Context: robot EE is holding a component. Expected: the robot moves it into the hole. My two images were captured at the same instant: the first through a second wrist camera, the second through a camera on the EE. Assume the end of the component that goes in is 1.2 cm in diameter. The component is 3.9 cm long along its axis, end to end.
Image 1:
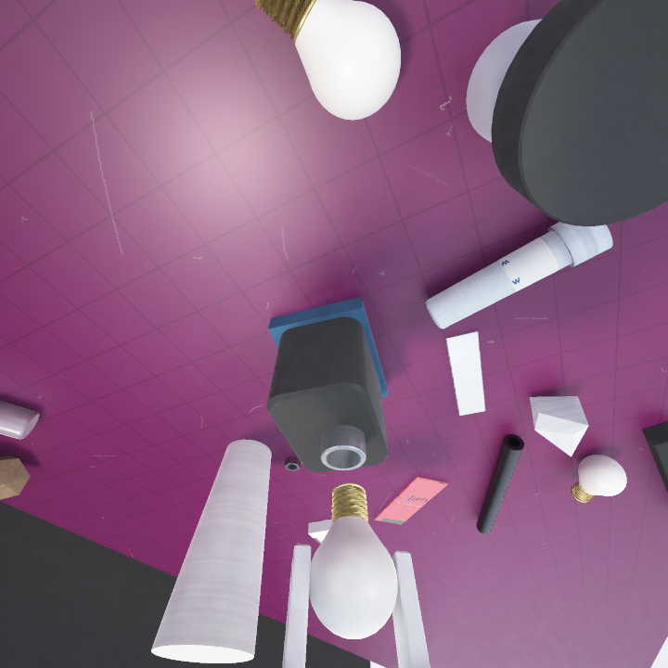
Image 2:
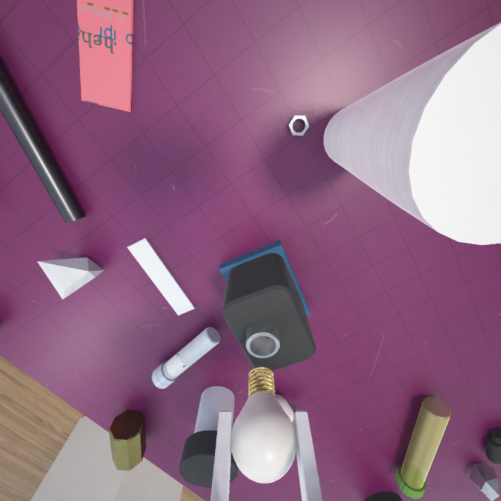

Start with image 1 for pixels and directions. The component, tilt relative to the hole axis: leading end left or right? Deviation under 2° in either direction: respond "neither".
neither
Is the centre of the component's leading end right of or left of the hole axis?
Right
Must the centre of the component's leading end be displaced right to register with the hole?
No
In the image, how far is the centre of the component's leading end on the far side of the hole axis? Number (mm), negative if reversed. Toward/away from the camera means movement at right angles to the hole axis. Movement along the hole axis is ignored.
-2.9
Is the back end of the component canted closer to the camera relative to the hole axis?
Yes
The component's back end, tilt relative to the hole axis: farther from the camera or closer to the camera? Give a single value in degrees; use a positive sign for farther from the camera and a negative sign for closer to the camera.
-7.6
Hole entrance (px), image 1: (343, 459)
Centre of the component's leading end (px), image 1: (348, 492)
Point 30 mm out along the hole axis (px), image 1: (344, 545)
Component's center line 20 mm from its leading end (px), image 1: (351, 554)
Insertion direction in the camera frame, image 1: [0.01, -0.64, 0.77]
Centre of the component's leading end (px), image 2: (261, 373)
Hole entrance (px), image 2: (262, 346)
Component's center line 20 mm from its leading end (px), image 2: (262, 420)
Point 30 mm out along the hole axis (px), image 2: (265, 400)
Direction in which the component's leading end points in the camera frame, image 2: [0.00, -0.53, 0.85]
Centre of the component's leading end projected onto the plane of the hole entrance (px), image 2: (260, 350)
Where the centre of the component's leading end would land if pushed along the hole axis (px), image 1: (348, 455)
